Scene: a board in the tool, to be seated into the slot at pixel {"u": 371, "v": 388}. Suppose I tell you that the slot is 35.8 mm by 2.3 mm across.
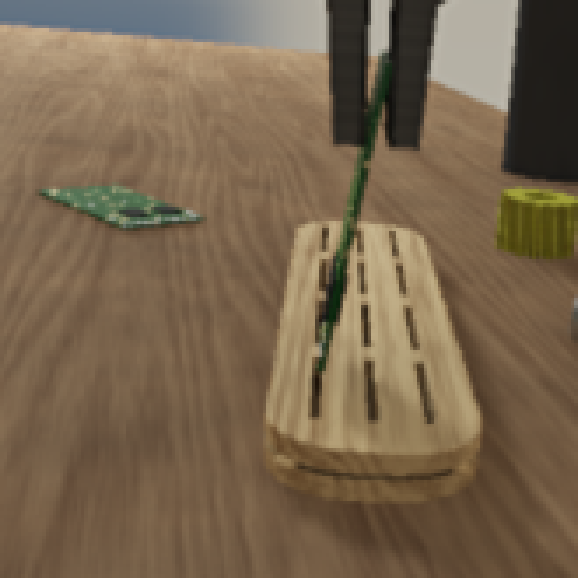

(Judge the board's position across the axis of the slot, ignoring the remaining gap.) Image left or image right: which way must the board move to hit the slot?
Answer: Image right
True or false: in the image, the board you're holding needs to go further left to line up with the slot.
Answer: False
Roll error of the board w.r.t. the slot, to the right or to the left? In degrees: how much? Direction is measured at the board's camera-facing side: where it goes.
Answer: 1° left
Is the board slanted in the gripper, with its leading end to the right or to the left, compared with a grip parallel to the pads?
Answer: Left
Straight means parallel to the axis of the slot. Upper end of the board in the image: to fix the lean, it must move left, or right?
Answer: left
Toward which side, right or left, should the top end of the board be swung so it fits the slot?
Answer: left
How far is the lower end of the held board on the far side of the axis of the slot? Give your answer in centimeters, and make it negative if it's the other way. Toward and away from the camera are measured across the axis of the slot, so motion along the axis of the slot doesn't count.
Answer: 1.0
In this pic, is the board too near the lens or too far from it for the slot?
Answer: Too far
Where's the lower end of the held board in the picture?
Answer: (322, 344)
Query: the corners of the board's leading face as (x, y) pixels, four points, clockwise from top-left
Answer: (321, 319), (328, 321), (324, 373), (316, 372)
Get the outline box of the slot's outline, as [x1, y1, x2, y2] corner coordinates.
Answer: [364, 359, 379, 421]
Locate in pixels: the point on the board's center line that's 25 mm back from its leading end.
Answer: (345, 241)
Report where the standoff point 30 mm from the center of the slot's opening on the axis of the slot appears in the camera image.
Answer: (381, 259)
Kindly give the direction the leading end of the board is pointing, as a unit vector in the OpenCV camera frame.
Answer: [-0.24, 0.92, 0.29]
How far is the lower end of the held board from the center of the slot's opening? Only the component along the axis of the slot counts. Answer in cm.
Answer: 0.6 cm
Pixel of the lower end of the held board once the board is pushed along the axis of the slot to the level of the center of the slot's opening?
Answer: (321, 369)
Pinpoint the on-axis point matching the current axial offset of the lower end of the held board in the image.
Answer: (373, 363)
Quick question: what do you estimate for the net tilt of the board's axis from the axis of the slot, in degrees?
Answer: 8
